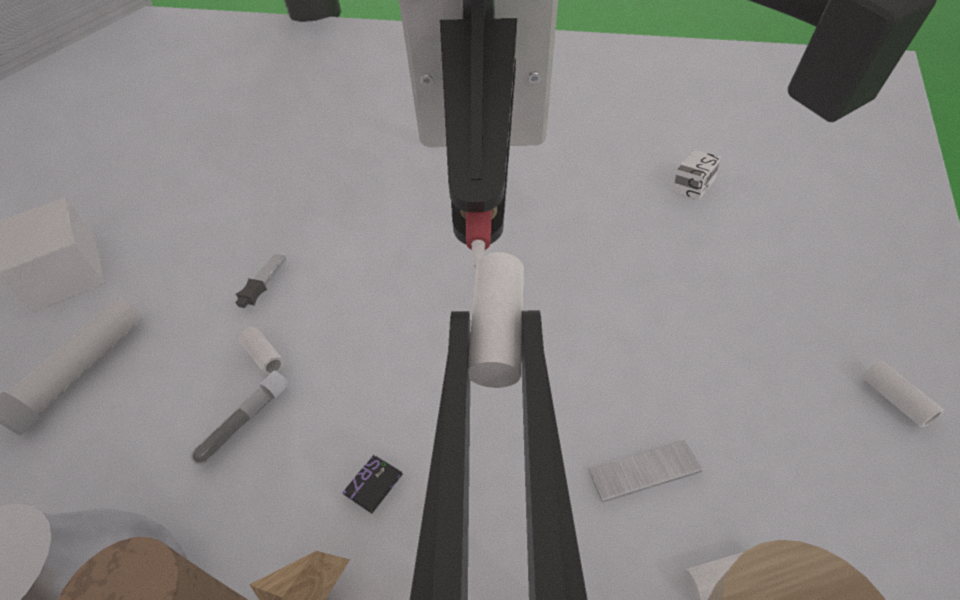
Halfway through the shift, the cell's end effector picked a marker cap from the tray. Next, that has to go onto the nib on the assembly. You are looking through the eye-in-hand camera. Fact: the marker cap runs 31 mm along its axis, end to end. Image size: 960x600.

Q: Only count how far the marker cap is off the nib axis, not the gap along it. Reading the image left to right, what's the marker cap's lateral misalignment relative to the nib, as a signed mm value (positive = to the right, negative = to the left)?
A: +5.7 mm
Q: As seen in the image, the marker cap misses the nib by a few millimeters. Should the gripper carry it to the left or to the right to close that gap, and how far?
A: To the left, 5.7 mm
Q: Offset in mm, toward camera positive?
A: 4.4 mm
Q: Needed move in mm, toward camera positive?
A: -4.4 mm
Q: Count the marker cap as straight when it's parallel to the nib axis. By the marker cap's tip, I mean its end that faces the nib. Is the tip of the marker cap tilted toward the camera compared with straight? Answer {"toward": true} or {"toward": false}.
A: {"toward": false}
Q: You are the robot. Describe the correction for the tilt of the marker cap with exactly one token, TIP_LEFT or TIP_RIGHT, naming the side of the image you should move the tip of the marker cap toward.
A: TIP_LEFT
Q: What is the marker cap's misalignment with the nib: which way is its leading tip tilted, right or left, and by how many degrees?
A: Right, 3 degrees
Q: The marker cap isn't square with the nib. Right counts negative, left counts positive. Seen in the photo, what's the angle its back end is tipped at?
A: 3°
